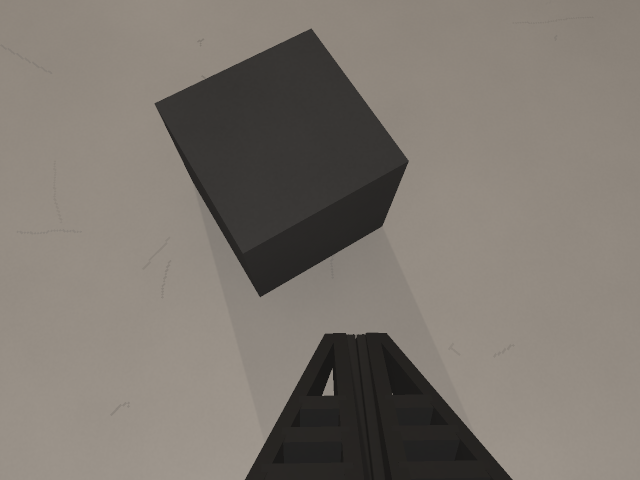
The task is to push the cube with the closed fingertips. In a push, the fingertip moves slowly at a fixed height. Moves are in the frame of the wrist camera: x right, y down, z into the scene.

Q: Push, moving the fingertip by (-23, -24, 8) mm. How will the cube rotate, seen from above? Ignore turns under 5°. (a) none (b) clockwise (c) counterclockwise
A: b
